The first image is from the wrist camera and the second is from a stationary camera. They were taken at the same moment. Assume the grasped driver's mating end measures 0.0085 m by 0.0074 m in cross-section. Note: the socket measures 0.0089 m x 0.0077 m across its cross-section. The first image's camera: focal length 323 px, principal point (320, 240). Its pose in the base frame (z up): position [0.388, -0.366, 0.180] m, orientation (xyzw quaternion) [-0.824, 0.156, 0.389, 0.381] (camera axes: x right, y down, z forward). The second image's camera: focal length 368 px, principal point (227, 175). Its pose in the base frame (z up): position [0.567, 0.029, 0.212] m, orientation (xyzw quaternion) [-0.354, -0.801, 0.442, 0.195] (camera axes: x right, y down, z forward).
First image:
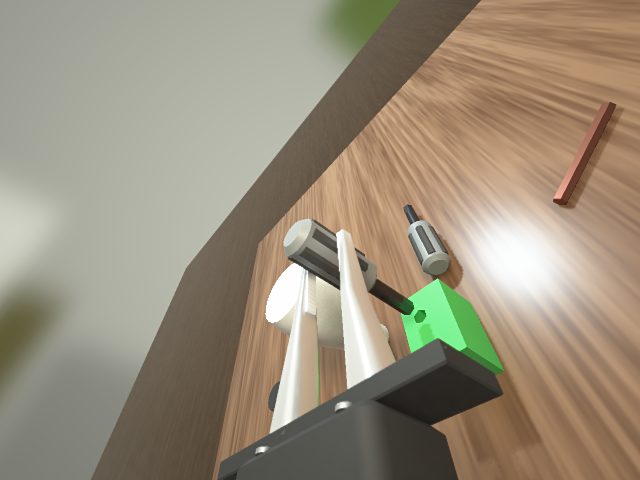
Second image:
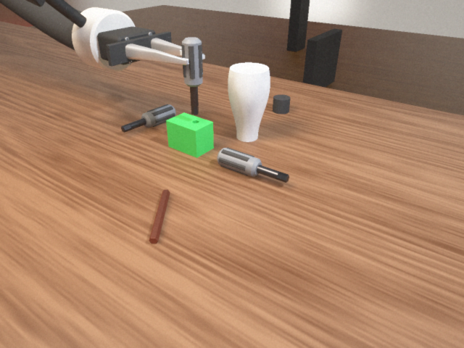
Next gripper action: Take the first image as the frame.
It's lined up and straight, so slide it straight in.
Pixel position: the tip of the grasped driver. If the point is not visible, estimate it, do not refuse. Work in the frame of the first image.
(409, 308)
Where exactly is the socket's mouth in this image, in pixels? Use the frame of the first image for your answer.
(420, 316)
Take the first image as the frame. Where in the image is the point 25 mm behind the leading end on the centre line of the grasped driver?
(377, 288)
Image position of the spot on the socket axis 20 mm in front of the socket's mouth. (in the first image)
(396, 300)
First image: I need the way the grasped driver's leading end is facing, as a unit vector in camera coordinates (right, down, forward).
[0.76, 0.51, 0.40]
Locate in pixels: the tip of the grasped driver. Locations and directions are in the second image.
(195, 113)
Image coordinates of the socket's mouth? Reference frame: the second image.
(195, 121)
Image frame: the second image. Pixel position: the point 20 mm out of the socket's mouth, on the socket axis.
(194, 105)
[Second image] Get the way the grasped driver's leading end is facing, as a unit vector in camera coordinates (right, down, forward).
[0.00, 0.85, 0.53]
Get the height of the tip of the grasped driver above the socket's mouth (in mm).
9.7
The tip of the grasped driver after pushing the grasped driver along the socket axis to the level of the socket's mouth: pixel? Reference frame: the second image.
(195, 121)
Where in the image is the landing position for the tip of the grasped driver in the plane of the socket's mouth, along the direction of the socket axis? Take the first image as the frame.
(420, 316)
